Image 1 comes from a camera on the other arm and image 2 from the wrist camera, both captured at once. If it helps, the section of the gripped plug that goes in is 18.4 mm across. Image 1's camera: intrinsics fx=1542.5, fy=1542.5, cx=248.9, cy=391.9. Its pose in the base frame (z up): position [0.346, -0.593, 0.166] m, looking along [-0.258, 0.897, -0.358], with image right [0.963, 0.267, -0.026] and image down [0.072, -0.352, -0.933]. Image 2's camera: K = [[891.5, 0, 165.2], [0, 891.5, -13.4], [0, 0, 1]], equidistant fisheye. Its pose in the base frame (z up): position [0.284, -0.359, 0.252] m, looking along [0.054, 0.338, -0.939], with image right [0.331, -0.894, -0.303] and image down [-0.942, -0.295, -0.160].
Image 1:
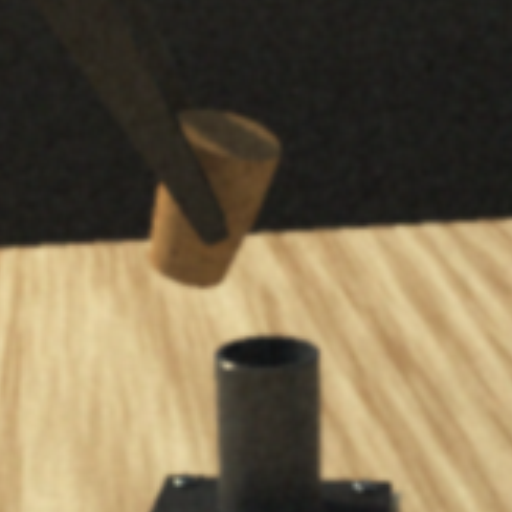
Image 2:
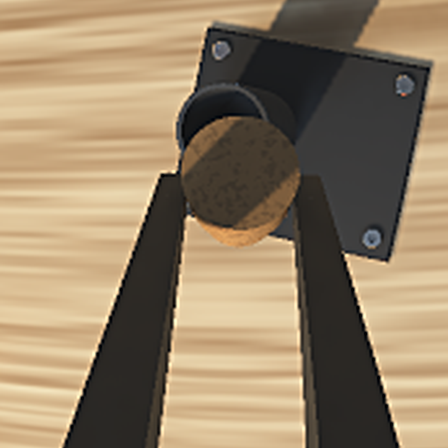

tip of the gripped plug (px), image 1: (187, 267)
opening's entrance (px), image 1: (267, 351)
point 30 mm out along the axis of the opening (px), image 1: (263, 204)
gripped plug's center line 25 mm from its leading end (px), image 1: (224, 149)
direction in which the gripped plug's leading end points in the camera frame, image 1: [-0.29, 0.81, 0.52]
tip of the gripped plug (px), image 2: (239, 209)
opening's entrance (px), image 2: (222, 130)
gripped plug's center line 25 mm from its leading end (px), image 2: (240, 176)
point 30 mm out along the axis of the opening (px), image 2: (183, 129)
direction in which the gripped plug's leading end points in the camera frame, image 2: [0.07, 0.45, 0.89]
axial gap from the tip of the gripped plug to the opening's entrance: 20.8 mm
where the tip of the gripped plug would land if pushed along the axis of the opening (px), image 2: (261, 201)
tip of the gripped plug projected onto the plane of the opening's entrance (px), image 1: (191, 370)

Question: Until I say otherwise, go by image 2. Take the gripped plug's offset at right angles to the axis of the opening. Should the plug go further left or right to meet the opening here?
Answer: left

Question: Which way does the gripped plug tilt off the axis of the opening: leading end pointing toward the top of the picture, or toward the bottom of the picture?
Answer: down

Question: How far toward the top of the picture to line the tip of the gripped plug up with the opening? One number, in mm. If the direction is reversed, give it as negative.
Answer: +15.5

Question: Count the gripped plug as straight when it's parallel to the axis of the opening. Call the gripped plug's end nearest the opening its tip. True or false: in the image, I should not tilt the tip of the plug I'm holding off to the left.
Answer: True
